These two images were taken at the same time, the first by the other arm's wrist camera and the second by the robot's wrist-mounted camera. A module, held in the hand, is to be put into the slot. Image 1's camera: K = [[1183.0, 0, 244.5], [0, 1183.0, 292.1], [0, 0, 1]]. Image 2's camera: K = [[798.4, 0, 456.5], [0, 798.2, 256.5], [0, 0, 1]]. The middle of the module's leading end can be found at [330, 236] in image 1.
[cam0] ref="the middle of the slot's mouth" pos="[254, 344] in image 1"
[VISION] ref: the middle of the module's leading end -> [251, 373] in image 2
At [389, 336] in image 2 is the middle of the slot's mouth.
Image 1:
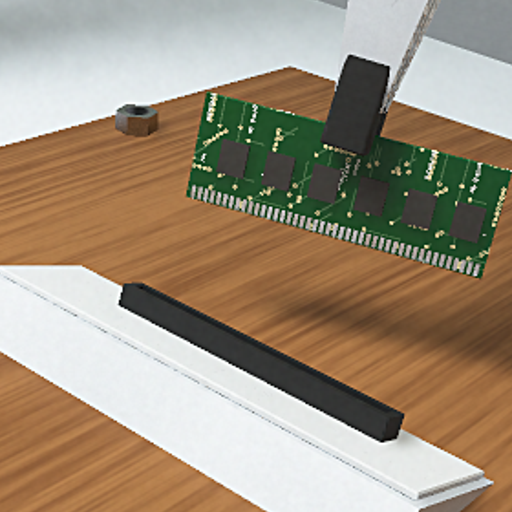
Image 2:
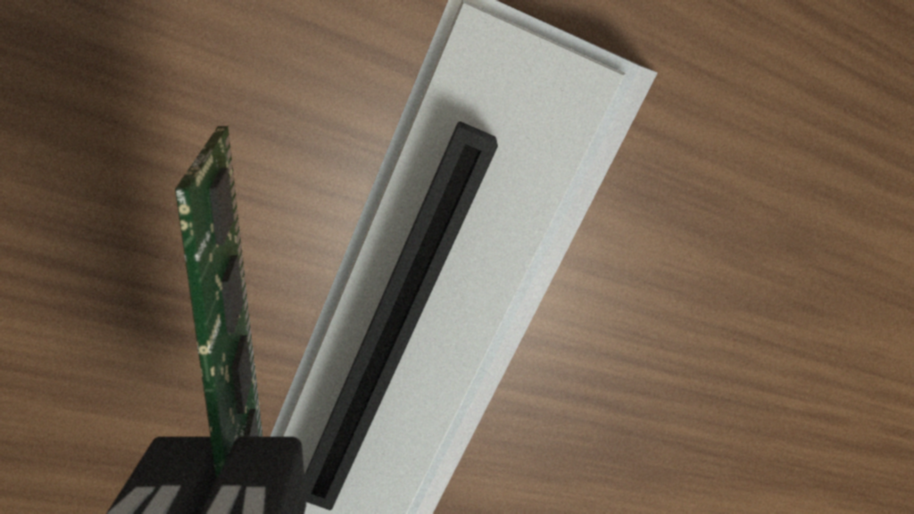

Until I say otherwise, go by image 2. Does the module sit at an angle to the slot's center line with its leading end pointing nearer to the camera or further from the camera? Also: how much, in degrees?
Nearer, 1 degree
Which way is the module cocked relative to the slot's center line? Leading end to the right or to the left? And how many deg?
Left, 7 degrees
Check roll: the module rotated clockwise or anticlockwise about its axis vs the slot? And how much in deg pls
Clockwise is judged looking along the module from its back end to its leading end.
Anticlockwise, 23 degrees
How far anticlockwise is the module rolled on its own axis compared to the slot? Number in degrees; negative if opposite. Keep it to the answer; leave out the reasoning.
23
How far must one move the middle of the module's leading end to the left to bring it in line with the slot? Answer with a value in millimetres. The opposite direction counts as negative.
-23.3
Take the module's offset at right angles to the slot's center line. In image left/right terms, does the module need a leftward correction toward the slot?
No
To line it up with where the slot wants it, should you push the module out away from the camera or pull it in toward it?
Push out
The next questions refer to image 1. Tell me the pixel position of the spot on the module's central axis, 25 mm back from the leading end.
[350, 153]
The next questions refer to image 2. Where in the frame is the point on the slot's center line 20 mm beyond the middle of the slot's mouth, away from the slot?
[381, 381]
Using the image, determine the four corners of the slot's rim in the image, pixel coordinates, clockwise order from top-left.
[464, 145], [481, 152], [325, 498], [310, 493]
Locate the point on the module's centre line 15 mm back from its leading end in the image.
[239, 422]
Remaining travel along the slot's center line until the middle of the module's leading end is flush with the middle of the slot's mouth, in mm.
32.4 mm
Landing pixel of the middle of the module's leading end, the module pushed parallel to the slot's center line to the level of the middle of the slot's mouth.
[287, 301]
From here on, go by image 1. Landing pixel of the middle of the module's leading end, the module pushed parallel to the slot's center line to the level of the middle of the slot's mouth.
[298, 338]
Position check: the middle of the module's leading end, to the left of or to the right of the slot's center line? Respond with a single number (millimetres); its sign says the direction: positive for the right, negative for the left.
11.5
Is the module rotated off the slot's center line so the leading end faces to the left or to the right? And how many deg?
Right, 4 degrees
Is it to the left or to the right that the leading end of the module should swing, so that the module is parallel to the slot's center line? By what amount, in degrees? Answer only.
Left, 4 degrees
